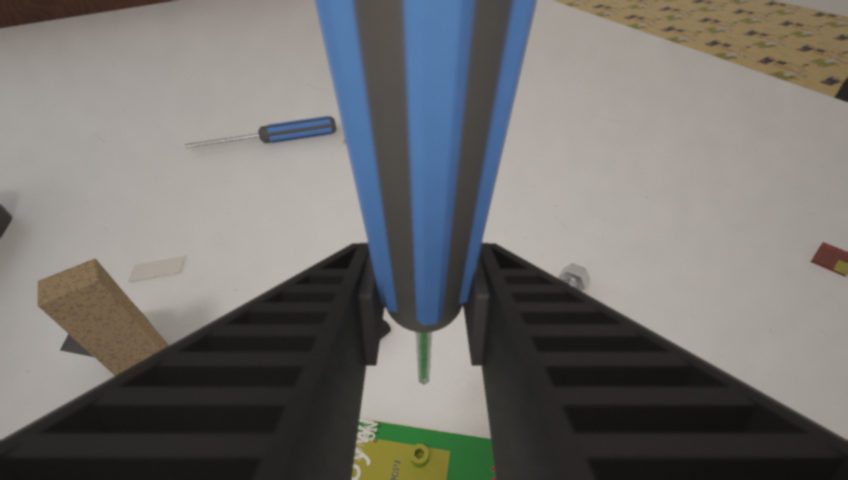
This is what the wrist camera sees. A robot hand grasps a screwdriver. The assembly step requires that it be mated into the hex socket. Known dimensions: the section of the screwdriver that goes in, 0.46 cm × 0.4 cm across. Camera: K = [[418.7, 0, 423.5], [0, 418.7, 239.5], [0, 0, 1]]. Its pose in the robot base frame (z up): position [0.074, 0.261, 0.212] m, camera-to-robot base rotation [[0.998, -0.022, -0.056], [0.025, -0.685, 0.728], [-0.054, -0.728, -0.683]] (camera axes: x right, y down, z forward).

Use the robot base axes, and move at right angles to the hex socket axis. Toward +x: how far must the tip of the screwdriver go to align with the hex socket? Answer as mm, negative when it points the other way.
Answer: -5.1
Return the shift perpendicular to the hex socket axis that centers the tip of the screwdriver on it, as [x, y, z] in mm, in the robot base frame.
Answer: [-5.1, -5.2, 0.0]
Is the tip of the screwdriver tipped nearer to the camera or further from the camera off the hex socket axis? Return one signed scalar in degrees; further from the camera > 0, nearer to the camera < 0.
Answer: 16
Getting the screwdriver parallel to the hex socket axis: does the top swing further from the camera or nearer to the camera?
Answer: Further
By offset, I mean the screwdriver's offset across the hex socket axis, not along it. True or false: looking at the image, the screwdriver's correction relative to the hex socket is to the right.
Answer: False
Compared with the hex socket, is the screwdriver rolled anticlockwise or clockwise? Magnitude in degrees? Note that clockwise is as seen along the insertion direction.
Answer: Anticlockwise, 10°
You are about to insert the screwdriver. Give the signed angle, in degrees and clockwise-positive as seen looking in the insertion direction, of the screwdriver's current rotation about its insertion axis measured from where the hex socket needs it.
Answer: -10°
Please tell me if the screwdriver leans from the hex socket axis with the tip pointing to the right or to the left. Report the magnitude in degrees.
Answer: Left, 1°
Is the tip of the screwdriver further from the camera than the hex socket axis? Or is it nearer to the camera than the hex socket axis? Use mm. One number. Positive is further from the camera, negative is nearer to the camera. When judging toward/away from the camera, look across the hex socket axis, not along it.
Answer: 4.3
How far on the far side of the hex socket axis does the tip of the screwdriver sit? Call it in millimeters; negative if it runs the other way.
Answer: 4.3
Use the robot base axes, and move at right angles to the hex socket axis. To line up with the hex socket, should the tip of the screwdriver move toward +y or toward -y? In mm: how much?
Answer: -y, 5.2 mm
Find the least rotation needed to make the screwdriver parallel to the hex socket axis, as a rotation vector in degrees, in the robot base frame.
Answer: [-15, -3, 0]
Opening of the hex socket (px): (419, 453)
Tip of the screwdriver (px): (423, 378)
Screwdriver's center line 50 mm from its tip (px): (423, 332)
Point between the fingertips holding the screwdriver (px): (424, 275)
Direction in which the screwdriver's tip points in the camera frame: [0.00, 0.52, 0.85]
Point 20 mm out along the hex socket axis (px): (416, 435)
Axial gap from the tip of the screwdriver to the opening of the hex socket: 57.1 mm
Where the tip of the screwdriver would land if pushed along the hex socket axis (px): (430, 441)
